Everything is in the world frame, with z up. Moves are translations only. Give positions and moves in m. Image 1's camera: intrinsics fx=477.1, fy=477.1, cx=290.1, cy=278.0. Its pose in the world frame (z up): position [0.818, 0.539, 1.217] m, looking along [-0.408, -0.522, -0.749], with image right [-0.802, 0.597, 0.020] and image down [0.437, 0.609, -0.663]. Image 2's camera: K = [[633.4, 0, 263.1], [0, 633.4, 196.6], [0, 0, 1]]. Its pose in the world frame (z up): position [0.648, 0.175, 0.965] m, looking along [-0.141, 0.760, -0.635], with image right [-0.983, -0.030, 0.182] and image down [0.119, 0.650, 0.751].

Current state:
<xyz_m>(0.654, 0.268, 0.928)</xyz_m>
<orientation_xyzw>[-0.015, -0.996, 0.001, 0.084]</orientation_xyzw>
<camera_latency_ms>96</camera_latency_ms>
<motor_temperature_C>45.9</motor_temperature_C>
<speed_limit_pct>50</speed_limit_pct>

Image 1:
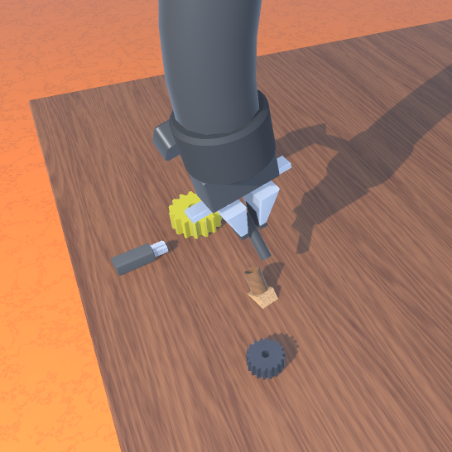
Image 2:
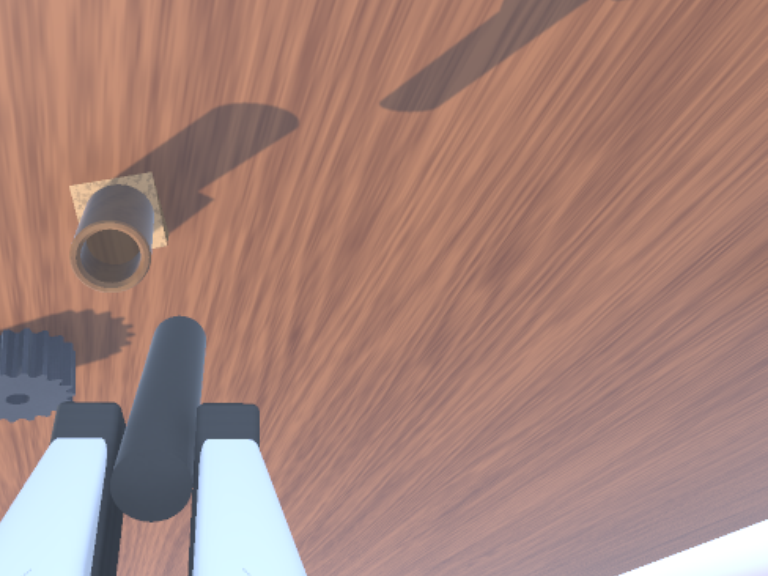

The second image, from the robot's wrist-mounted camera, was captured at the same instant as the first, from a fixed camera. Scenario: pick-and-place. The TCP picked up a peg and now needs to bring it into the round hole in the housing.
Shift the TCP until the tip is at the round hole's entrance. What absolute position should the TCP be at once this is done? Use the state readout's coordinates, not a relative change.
(0.666, 0.260, 0.912)
